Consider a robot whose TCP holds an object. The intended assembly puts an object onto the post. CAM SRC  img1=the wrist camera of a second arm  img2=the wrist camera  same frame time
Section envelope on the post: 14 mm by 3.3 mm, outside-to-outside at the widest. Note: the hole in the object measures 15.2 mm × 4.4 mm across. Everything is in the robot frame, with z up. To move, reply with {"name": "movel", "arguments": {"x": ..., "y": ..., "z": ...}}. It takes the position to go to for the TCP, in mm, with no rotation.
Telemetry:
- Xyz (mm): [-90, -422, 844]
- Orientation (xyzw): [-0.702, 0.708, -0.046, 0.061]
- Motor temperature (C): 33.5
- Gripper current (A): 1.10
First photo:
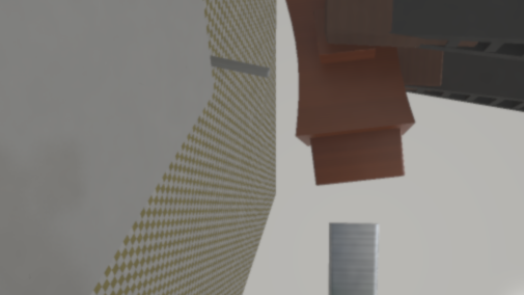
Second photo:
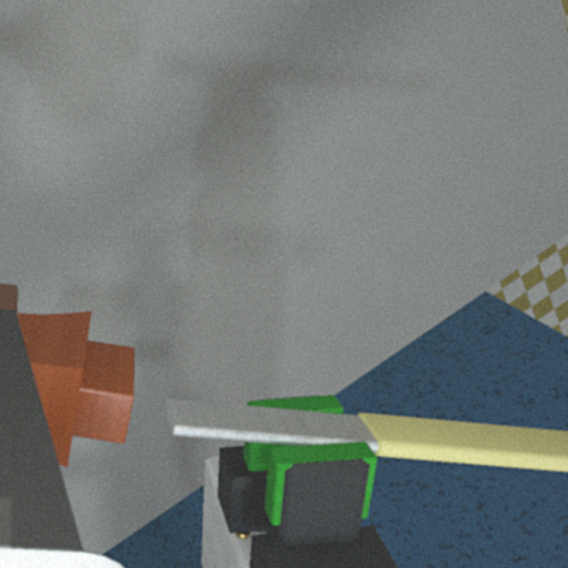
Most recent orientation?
[-0.702, 0.708, -0.046, 0.061]
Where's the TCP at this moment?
[-90, -422, 844]
